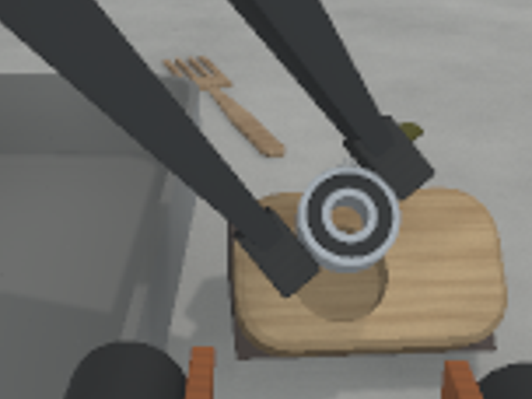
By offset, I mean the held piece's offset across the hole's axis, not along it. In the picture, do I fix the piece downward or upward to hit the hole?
Fix it downward in the picture.
